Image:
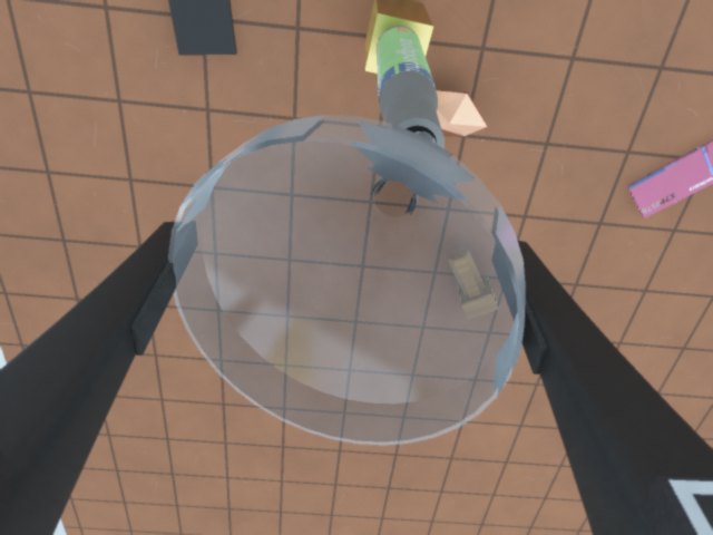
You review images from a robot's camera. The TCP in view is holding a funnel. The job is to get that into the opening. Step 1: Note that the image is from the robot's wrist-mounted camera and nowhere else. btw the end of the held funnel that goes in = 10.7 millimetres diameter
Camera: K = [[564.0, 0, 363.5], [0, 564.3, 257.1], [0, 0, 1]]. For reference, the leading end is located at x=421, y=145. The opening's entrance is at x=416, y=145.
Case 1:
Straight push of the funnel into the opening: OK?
Not yet. Swing the funnel's rear end 13 degrees right and 7 degrees farther from the camera, pivoting on its leading end. Move the funnel 1.4 mm left and 0.6 mm farther from the camera. Then slide it straight in.
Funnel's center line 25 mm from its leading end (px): x=404, y=178
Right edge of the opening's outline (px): x=436, y=140
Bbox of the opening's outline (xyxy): [395, 125, 436, 164]
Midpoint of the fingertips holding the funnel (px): x=346, y=240
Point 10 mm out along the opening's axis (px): x=419, y=159
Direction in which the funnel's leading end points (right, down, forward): [0.26, -0.49, 0.83]
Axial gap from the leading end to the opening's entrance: 2.6 mm
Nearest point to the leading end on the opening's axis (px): x=416, y=148
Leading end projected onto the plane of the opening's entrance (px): x=420, y=142
